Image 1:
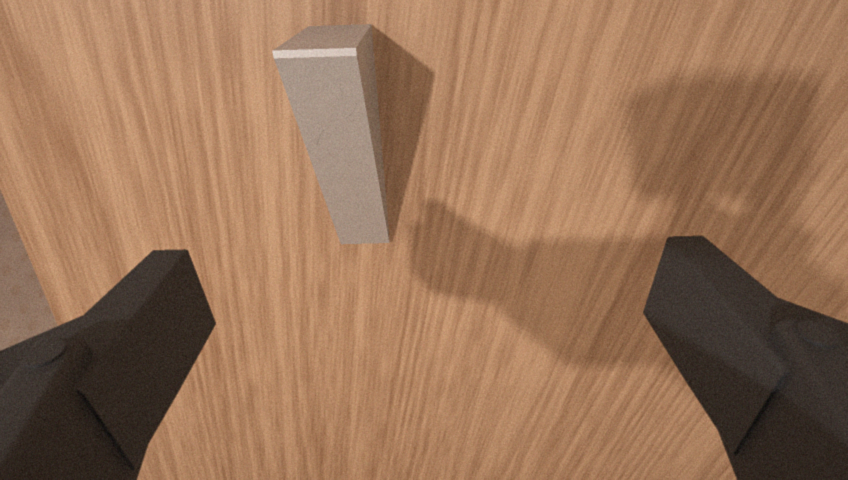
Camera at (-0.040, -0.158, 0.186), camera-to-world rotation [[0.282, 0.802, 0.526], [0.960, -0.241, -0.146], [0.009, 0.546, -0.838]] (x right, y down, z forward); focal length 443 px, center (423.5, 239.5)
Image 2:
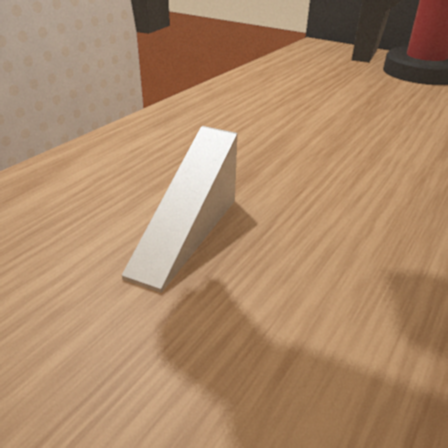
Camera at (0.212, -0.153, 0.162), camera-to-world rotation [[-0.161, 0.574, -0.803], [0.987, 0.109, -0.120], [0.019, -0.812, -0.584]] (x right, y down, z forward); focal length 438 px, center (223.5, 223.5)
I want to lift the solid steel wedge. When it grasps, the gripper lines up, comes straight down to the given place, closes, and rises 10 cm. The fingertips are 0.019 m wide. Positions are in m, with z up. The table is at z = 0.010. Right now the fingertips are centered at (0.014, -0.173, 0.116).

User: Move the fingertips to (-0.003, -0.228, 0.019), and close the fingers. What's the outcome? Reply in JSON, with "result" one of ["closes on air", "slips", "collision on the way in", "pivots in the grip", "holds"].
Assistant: {"result": "holds"}

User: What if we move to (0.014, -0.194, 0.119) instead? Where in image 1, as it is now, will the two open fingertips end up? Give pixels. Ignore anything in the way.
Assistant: (102, 322) and (548, 310)

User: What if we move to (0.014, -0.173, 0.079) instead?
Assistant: (259, 201) and (592, 192)
